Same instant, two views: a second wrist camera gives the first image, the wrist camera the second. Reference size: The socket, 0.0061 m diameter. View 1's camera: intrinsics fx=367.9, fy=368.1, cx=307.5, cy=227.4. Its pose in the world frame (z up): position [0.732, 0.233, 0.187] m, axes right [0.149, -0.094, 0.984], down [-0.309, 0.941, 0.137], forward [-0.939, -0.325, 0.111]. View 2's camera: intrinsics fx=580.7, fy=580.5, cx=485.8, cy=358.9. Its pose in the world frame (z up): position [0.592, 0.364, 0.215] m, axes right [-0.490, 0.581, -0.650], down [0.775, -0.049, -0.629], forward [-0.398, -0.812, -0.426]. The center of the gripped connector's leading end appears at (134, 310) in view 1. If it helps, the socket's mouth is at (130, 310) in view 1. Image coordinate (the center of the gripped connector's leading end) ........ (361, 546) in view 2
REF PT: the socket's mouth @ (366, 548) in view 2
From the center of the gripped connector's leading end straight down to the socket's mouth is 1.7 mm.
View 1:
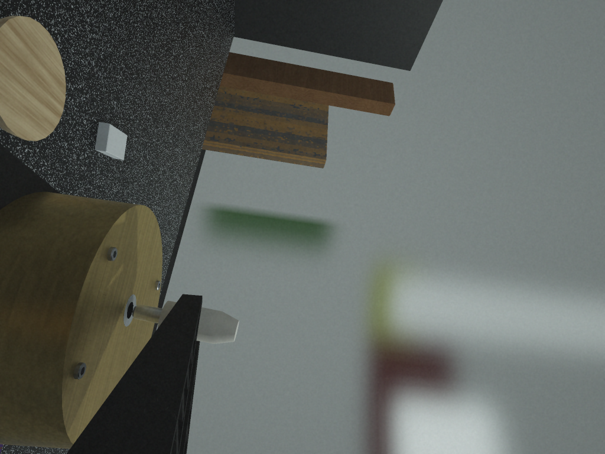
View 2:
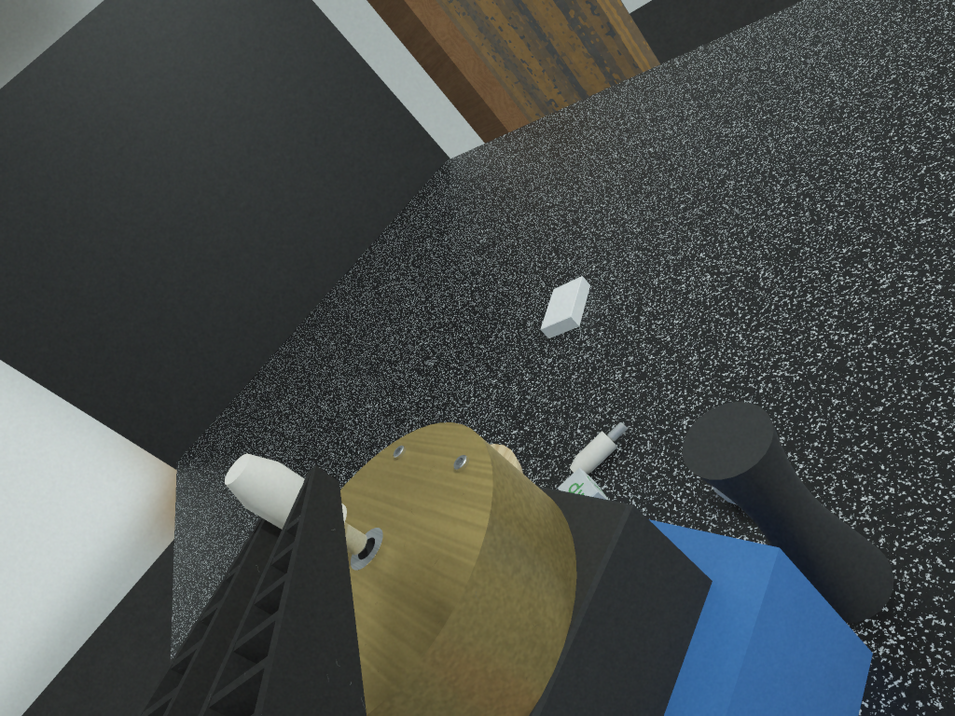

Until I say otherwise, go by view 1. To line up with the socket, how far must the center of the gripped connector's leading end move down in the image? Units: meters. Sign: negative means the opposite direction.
0.0000
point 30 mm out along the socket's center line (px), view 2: (272, 485)
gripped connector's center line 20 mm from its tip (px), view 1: (188, 321)

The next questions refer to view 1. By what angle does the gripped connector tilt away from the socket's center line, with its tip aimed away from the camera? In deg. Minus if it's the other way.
+2

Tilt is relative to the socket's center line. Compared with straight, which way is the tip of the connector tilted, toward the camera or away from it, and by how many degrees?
Away from the camera, 2°
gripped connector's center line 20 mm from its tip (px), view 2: (300, 508)
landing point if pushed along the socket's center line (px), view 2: (366, 549)
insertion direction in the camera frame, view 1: [-0.98, -0.14, -0.11]
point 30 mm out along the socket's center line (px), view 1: (212, 319)
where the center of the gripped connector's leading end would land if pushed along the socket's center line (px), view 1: (129, 310)

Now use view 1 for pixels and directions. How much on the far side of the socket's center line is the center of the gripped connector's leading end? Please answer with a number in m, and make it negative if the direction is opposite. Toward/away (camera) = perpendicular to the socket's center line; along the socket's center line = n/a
-0.0002
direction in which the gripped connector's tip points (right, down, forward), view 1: [-0.98, -0.21, -0.06]

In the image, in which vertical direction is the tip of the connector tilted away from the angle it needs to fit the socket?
Up

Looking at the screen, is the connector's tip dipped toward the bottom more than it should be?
No
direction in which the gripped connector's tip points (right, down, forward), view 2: [0.61, 0.61, 0.51]
